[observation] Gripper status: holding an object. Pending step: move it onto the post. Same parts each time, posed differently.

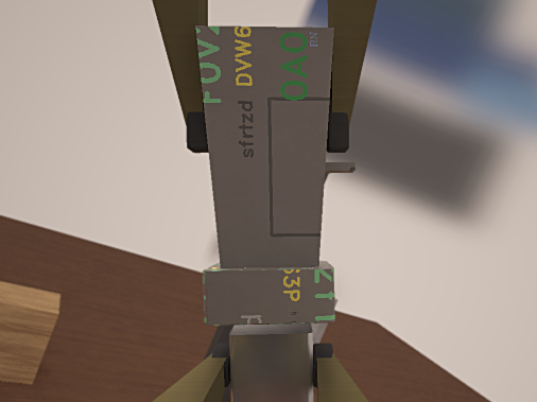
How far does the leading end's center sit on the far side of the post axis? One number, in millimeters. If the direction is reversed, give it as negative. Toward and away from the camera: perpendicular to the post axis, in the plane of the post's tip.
0.0

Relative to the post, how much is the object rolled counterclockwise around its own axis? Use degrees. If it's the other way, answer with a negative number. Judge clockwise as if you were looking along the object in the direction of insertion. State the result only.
0

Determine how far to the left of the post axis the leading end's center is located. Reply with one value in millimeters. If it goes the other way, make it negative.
0.0

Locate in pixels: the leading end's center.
[272, 313]

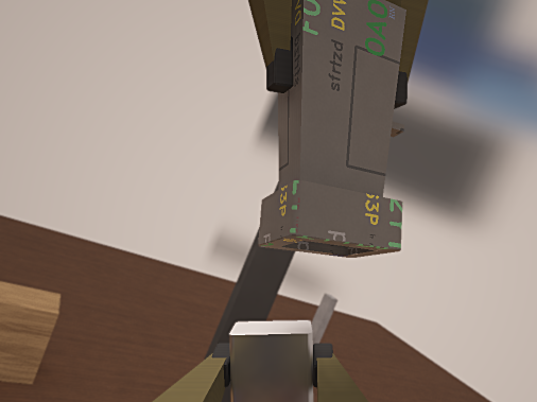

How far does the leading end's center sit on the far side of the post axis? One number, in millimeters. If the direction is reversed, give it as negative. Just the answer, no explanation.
1.0

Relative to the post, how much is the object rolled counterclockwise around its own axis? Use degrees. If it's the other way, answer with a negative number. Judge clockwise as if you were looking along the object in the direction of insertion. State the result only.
23

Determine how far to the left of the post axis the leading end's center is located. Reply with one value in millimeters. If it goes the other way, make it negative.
-16.4

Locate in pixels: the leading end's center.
[327, 248]
